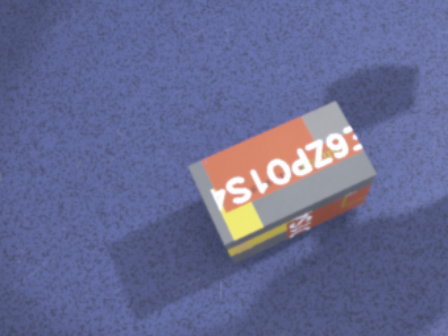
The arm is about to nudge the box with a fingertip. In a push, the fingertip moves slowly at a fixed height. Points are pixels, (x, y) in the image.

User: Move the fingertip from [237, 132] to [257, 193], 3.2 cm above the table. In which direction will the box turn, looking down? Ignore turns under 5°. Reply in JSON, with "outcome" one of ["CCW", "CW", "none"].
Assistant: {"outcome": "CCW"}
